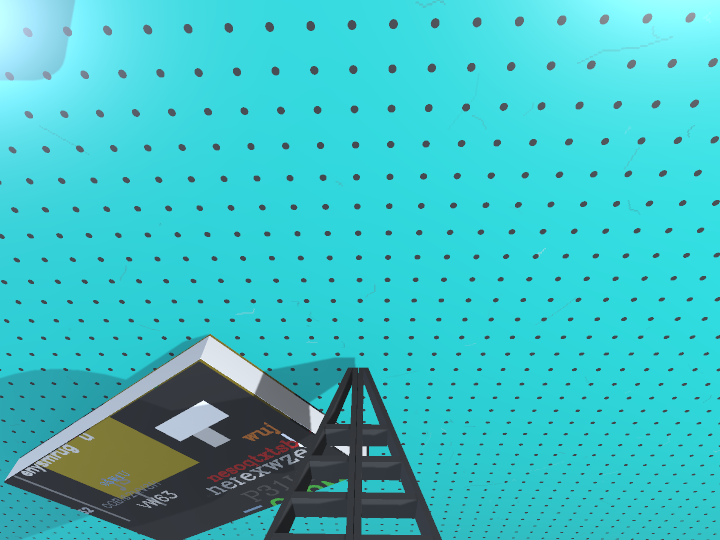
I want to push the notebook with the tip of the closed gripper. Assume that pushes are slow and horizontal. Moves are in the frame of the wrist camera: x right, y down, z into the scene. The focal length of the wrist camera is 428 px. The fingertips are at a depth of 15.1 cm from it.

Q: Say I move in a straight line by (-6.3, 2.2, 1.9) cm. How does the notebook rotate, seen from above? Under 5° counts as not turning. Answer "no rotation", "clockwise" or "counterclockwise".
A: counterclockwise
